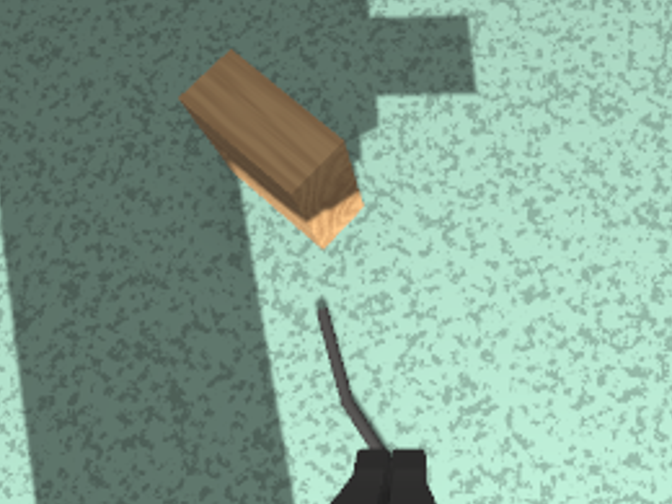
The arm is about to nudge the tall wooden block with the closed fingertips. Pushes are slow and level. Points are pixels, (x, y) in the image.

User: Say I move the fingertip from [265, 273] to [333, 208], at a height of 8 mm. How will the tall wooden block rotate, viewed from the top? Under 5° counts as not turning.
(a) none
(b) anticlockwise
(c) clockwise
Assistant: b
